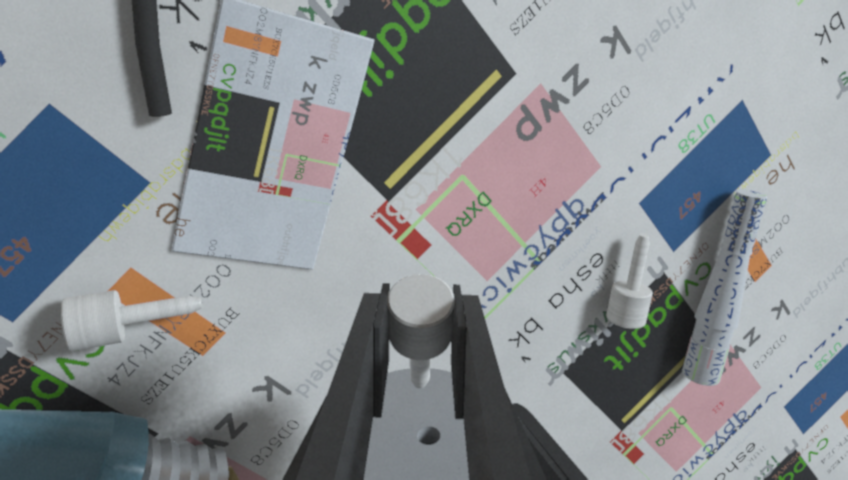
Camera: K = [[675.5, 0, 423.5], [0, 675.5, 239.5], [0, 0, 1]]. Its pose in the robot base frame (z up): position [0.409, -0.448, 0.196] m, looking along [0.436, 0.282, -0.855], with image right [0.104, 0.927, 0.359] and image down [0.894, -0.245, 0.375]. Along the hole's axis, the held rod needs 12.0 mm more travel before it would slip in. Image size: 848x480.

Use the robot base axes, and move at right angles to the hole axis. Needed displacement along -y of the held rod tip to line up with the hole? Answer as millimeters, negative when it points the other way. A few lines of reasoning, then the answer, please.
Move right ≈ 1.4 mm, along [0.04, 0.95, 0.31]
Move to the far side ≈ -7.3 mm, along [-0.13, 0.32, -0.94]
y: 1.4 × 0.95 + -7.3 × 0.32 = -1.0 mm
So: +1.0

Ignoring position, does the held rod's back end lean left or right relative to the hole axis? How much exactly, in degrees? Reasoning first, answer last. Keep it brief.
Tip at (419, 383)
30 mm back along its center line: (420, 314)
If it were straight, that would be at (412, 292)
The difference has a component of 6.3 px right
At about 4.28 px/mm, that's 6.3 / 4.28 = 1.5 mm
Its back end leans asin(1.5 / 30) = 3° that way, so its tip points left
So: 3 deg right

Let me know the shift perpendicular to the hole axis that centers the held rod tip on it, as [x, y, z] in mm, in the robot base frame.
[1.0, -1.0, 7.3]

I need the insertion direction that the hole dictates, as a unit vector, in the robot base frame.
[0.99, 0.00, -0.14]

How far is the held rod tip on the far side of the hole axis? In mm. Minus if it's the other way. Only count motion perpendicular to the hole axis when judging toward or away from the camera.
+7.3

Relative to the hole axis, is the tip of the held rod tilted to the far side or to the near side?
Far side

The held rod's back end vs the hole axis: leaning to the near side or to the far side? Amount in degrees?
14 deg to the near side

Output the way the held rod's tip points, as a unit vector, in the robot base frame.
[0.93, 0.03, -0.38]

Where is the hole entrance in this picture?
(428, 435)

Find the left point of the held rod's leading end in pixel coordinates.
(413, 383)

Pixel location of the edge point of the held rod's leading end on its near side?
(420, 388)

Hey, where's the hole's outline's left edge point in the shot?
(417, 436)

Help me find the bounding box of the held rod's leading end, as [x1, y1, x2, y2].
[413, 377, 426, 388]

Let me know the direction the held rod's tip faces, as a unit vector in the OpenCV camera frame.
[-0.01, 0.68, 0.74]

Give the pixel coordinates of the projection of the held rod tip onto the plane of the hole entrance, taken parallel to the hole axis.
(422, 414)
